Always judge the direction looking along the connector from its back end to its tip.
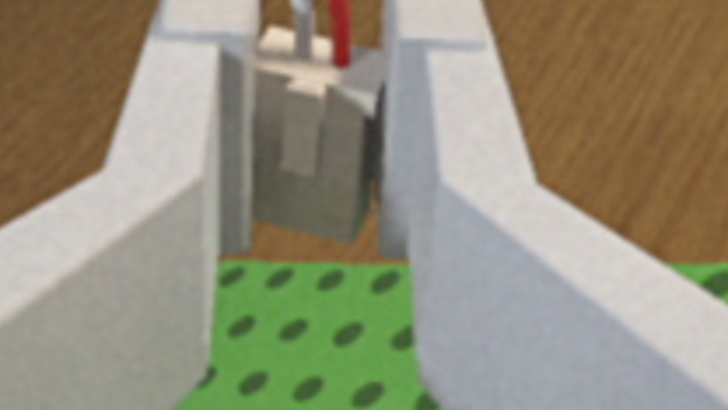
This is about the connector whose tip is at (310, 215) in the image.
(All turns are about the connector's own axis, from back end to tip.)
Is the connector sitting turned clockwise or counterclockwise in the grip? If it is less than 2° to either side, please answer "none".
clockwise
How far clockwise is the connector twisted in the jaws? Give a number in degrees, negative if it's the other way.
18
